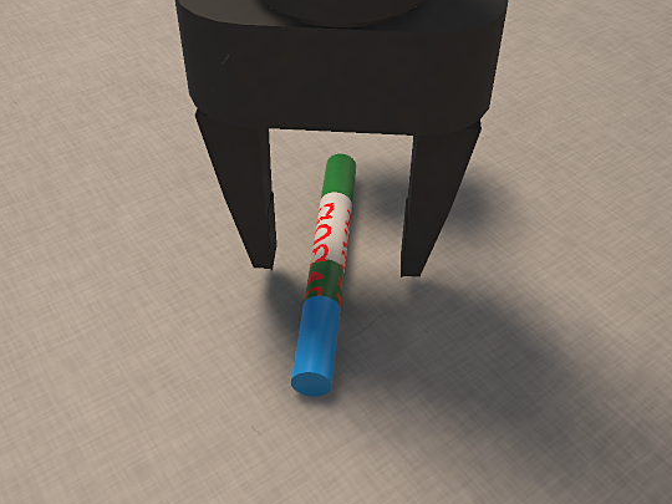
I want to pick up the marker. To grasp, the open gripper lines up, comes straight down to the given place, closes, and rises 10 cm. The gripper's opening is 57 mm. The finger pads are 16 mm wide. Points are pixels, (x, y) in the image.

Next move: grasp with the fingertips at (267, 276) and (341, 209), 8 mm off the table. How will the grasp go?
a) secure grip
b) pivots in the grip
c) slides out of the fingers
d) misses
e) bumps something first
e
